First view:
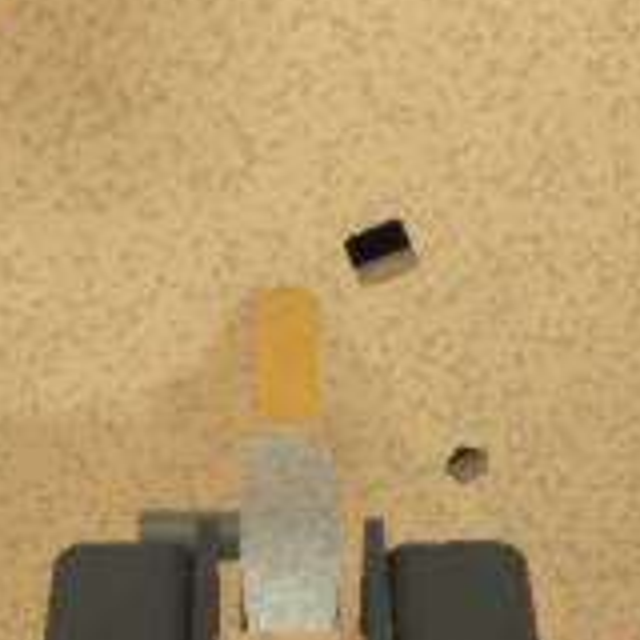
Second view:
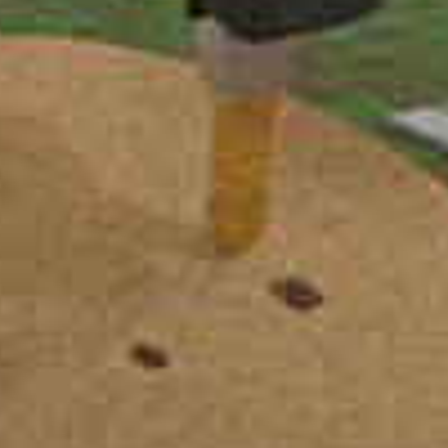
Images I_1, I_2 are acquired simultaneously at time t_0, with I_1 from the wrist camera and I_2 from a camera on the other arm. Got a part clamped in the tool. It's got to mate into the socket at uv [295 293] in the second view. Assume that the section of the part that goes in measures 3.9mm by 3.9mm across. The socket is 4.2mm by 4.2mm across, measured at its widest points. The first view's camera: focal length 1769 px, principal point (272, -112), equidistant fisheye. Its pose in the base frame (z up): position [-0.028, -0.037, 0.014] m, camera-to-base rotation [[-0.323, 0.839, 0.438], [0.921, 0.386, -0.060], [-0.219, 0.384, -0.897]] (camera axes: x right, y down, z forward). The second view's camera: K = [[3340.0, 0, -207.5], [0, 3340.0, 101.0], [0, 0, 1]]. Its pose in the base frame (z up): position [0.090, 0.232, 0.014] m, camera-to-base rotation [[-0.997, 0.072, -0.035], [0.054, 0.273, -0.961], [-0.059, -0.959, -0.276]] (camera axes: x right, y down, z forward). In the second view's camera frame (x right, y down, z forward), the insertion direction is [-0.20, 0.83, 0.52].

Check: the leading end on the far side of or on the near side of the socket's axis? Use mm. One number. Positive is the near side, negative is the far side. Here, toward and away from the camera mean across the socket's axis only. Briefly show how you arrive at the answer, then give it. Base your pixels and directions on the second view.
The second view: leading end at (234, 246), socket at (295, 293)
The first view: leading end at (286, 300), socket at (381, 253)
Let g be the gap along the axis, d the offset away from the second view's camera, and s the offset to the right in the second view
s ≈ -6.0 mm
In the second view it looks 2.0 mm out along the axis: 0.85 g + 0.53 d + 0.01 s = 2.0
In the first view it looks 0.3 mm out along the axis: 0.49 g - 0.76 d - 0.42 s = 0.3
Solving: g = 0.4 mm, d = 3.2 mm
=> -3.2

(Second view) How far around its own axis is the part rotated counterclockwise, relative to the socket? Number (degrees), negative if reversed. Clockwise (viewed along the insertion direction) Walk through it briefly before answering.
Across its leading end, its midline runs from (223, 249) to (246, 244)
Matched to the socket, that would run from (226, 251) to (243, 242)
So it's rolled about 20° clockwise
=> -20

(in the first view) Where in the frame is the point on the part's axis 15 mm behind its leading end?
(288, 458)

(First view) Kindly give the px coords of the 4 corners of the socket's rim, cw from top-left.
(340, 239), (400, 215), (420, 267), (361, 291)

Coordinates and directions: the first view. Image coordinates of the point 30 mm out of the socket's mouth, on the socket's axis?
(498, 517)

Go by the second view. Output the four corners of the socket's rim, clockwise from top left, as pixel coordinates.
(261, 286), (292, 273), (330, 300), (298, 314)

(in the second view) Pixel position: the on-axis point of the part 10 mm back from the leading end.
(241, 142)

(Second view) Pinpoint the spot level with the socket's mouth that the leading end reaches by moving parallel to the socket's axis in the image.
(233, 250)

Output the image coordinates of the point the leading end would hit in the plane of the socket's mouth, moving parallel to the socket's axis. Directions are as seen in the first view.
(285, 297)

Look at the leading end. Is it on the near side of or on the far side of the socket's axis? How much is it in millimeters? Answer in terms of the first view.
Far side, 0.6 mm

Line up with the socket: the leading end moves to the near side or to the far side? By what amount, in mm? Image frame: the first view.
Near side, 0.6 mm

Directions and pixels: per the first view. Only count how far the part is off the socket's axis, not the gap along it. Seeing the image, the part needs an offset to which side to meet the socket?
The right

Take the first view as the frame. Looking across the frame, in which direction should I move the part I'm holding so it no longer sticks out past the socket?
To the right.
